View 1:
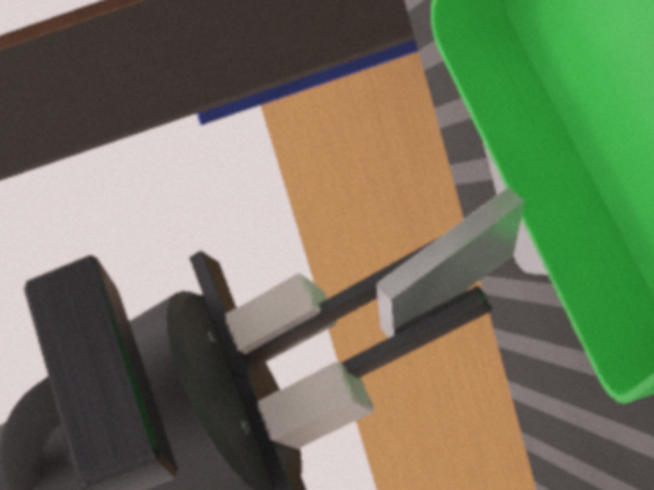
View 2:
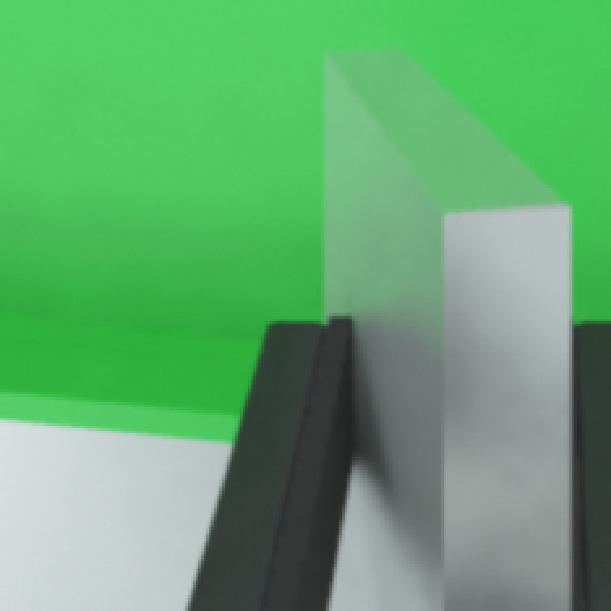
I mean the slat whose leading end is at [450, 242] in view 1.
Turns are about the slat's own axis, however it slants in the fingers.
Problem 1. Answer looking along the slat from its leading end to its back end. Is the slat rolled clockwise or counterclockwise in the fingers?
Counterclockwise

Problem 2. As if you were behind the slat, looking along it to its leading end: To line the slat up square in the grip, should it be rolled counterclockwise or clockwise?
Counterclockwise

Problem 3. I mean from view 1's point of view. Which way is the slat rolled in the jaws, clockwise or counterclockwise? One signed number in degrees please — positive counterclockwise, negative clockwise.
16
